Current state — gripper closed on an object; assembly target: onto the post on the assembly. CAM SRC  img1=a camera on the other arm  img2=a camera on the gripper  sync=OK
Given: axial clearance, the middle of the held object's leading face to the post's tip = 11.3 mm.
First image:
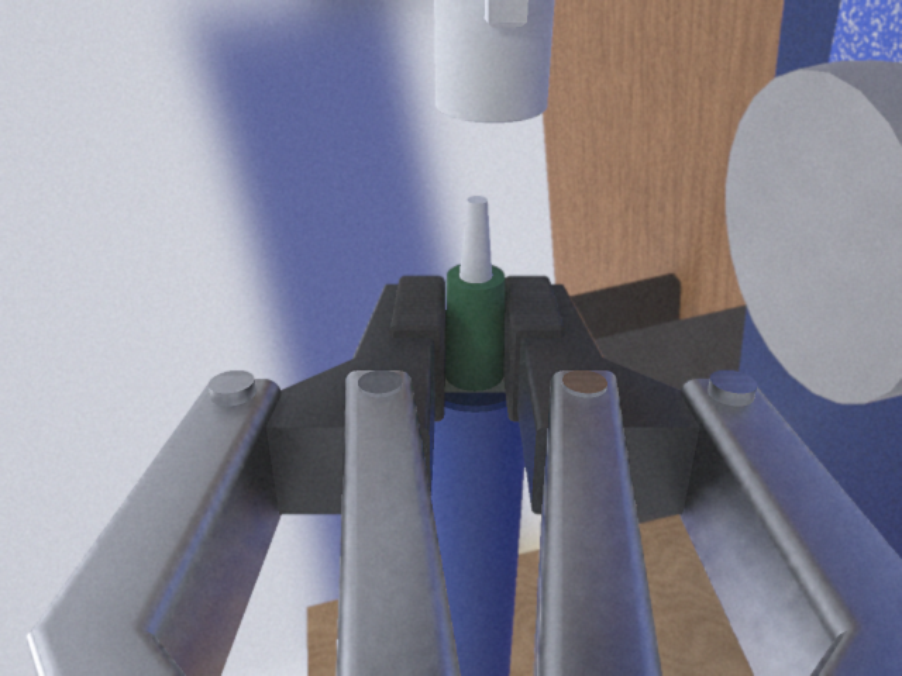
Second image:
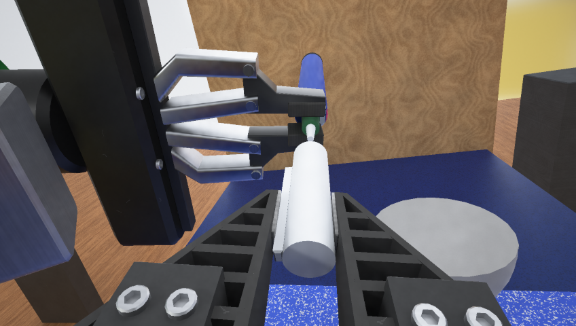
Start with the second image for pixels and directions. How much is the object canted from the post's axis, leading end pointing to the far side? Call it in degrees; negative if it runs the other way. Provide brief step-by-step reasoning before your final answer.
Leading end at (310, 155)
50 mm back along its center line: (308, 259)
If it were straight, that would be at (308, 259)
The difference has a component of 0.0 px to the near side
At about 2.85 px/mm, that's 0.0 / 2.85 = 0.0 mm
Its back end leans asin(0.0 / 50) = 0° that way
Answer: 0

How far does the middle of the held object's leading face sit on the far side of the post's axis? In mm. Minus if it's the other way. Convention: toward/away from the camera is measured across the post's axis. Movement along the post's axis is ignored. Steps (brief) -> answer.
The second image: leading end at (310, 155), post at (310, 139)
The first image: leading end at (491, 107), post at (477, 199)
Let g be the gap along the axis, d the offset away from the second image's camera, and s the offset to the right in the second image
s ≈ 0.1 mm
In the second image it looks 6.4 mm out along the axis: 0.45 g + 0.89 d = 6.4
In the first image it looks 10.5 mm out along the axis: 0.93 g + 0.02 d + 0.38 s = 10.5
Solving: g = 11.2 mm, d = 1.5 mm
Answer: +1.5
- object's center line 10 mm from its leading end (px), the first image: (493, 14)
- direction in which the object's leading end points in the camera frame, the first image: [0.00, 0.84, 0.55]
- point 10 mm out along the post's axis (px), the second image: (310, 150)
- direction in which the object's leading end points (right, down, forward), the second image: [0.07, -0.52, 0.85]
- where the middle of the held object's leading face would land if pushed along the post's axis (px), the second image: (310, 142)
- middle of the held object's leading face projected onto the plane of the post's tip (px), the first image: (488, 199)
